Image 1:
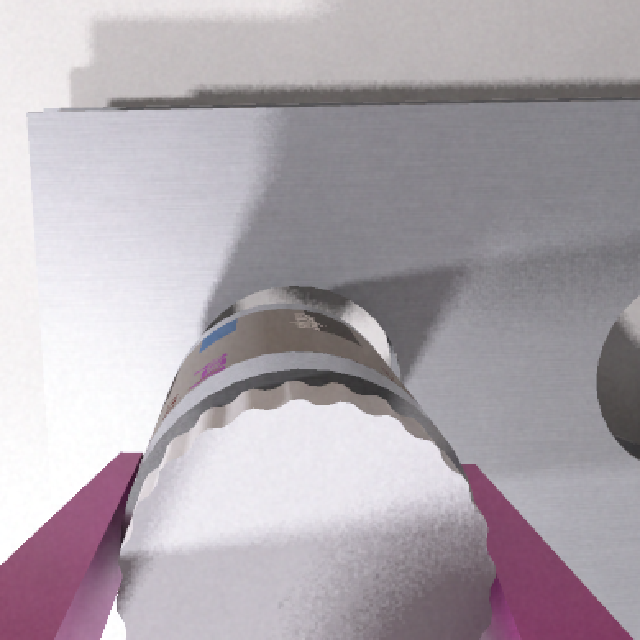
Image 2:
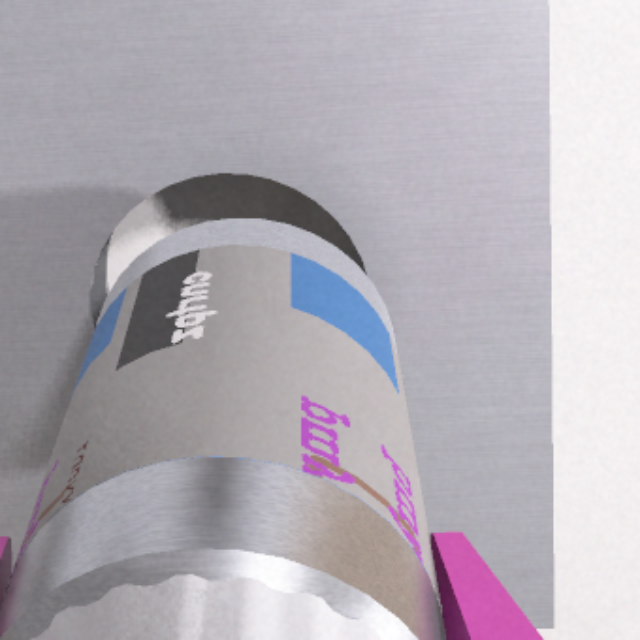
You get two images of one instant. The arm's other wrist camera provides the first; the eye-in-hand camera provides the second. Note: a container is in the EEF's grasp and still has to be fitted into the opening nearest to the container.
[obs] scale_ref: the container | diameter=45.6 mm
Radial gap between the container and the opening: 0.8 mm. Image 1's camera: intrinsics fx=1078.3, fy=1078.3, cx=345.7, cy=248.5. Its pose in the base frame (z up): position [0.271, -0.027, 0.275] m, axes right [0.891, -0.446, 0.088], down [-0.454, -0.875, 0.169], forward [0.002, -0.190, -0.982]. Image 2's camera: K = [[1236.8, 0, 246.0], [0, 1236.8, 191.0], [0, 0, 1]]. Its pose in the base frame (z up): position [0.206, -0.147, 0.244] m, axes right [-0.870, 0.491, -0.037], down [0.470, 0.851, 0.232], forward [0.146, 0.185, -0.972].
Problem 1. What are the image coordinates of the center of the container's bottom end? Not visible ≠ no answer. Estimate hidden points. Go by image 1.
(282, 414)
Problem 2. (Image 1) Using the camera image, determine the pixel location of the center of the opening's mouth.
(294, 392)
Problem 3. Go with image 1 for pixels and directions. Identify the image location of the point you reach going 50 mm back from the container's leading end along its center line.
(292, 482)
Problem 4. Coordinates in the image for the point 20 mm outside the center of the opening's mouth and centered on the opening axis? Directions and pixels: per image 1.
(298, 422)
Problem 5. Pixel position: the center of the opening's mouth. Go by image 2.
(229, 311)
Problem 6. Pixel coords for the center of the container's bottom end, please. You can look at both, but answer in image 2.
(244, 352)
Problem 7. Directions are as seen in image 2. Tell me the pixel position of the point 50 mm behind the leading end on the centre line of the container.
(229, 554)
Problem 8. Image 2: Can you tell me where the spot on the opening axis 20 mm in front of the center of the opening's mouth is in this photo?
(223, 355)
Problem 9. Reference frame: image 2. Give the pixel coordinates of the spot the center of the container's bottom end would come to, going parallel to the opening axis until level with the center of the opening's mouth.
(248, 315)
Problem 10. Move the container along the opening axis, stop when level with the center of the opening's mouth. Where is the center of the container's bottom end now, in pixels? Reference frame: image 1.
(279, 389)
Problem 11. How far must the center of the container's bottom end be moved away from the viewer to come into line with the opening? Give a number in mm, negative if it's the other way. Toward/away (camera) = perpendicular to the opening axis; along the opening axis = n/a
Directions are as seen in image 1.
1
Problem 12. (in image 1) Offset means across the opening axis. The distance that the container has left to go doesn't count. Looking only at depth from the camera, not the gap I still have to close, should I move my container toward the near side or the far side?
Toward the far side.
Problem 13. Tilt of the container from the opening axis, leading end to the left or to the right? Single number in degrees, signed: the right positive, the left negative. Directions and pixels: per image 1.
-0.9
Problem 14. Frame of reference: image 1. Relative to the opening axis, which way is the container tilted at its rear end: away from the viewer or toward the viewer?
Toward
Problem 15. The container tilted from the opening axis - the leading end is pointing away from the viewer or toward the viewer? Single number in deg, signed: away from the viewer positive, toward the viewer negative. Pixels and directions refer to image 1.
6.4
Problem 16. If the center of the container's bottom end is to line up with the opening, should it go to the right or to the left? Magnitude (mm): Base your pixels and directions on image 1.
Right, 3 mm
